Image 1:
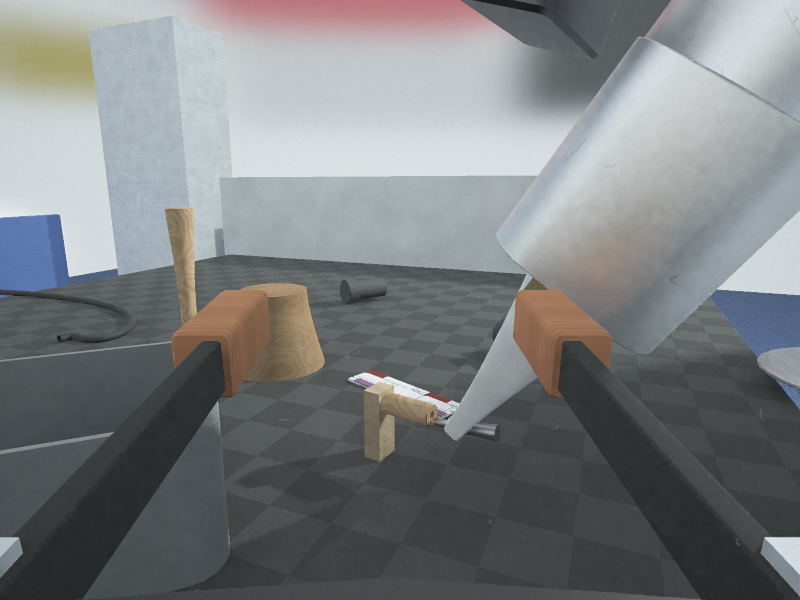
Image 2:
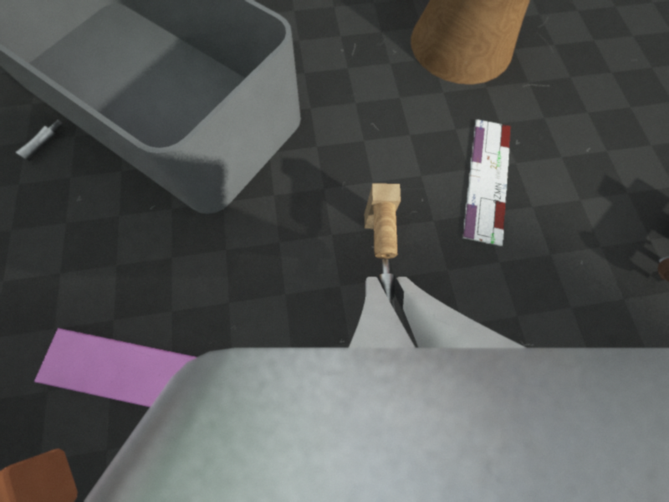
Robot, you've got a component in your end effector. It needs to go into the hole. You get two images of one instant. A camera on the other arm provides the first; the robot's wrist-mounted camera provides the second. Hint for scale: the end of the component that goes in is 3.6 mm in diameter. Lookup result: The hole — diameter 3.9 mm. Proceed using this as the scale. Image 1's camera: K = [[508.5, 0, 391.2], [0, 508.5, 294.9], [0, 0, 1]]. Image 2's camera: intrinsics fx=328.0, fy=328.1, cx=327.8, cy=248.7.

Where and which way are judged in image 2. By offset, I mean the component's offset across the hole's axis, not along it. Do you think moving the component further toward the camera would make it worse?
No
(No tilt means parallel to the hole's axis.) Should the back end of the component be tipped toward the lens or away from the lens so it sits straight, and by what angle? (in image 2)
Away from the lens, 4°
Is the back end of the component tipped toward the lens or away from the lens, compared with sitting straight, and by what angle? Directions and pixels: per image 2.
Toward the lens, 4°
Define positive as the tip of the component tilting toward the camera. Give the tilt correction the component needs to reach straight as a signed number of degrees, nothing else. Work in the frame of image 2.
4
